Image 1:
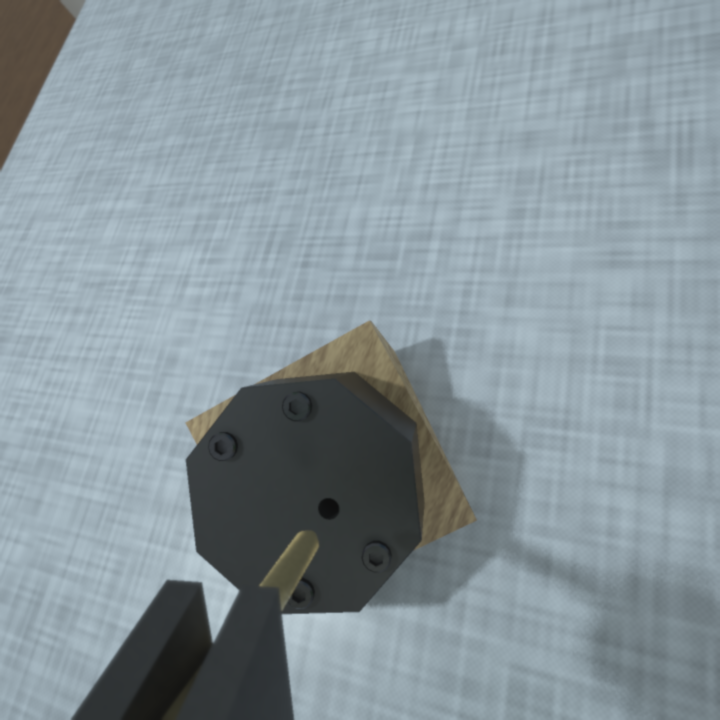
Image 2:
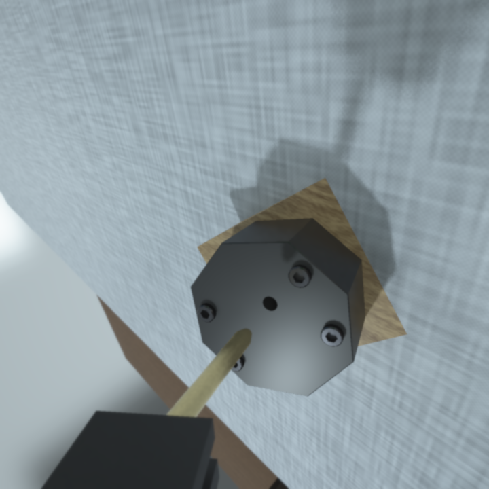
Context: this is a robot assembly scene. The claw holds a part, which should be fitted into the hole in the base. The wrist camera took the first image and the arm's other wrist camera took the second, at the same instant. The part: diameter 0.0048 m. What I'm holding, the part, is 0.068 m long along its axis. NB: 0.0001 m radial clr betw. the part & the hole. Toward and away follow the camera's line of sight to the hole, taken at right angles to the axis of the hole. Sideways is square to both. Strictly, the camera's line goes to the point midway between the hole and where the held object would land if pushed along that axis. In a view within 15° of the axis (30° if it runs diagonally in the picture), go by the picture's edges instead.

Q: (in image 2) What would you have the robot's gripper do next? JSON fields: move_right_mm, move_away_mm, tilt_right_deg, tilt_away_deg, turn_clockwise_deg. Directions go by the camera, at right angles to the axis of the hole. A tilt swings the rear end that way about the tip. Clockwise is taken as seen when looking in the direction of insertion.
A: {"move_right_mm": 0.0, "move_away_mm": 0.0, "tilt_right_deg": 0, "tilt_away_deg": 0, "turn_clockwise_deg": 0}
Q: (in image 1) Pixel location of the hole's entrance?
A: (328, 508)
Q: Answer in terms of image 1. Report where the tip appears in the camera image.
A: (310, 537)
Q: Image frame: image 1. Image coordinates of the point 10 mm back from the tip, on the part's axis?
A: (295, 559)
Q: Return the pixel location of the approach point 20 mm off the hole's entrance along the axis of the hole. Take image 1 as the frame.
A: (306, 543)
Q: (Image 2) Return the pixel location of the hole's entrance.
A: (270, 303)
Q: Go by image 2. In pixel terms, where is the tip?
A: (247, 332)
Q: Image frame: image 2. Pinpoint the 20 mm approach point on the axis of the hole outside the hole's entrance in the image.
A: (242, 338)
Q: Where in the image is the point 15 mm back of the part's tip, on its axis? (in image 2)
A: (220, 366)
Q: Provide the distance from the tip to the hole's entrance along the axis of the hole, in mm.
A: 17.2
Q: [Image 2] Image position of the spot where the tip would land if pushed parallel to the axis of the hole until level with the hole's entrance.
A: (270, 303)
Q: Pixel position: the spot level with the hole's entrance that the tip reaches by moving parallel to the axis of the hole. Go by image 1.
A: (328, 508)
